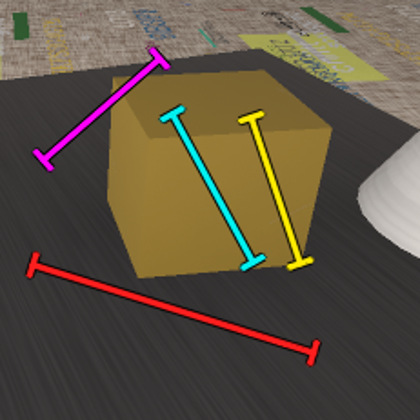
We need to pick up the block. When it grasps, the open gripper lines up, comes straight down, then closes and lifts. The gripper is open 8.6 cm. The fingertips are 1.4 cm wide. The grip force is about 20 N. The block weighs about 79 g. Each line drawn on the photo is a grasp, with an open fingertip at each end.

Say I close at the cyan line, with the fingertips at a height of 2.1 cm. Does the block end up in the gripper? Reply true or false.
true
